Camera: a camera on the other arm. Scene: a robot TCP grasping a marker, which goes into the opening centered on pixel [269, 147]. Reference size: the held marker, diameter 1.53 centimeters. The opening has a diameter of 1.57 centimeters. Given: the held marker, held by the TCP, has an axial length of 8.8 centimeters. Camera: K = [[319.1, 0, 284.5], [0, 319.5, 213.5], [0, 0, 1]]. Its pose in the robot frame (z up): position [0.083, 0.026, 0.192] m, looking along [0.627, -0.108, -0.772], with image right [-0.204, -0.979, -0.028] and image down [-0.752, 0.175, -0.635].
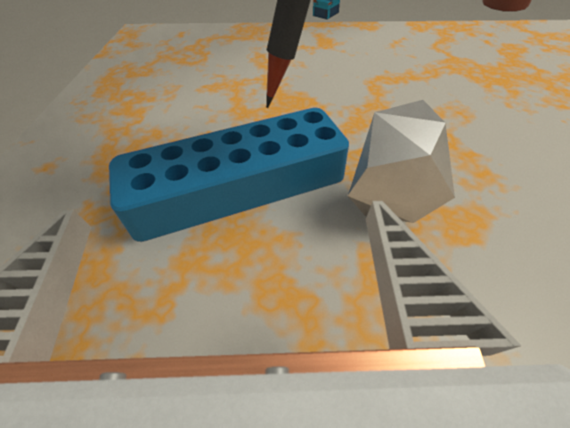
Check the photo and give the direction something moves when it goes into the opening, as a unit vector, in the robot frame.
[0.00, 0.00, -1.00]
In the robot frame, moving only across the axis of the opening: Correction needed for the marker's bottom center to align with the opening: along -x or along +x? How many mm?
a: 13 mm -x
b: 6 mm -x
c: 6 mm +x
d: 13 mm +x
d
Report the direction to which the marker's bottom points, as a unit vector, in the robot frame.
[-0.06, 0.31, -0.95]
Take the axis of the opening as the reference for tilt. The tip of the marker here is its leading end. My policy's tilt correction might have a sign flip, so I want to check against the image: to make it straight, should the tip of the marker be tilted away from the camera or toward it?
The tip should be tilted away from the camera.
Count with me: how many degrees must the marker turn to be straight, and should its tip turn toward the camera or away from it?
6 degrees, away from the camera.
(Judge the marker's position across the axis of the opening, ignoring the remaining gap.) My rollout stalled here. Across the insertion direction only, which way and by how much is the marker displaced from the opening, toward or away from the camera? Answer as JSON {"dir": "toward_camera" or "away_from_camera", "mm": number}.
{"dir": "toward_camera", "mm": 13}
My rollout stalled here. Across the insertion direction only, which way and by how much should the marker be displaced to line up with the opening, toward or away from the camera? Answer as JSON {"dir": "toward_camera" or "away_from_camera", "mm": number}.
{"dir": "away_from_camera", "mm": 13}
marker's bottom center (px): (267, 107)
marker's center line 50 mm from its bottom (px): (291, 11)
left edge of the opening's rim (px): (258, 148)
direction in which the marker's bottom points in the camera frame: [-0.27, 0.70, 0.66]
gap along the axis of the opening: 40 mm
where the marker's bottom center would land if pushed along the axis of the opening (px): (271, 159)
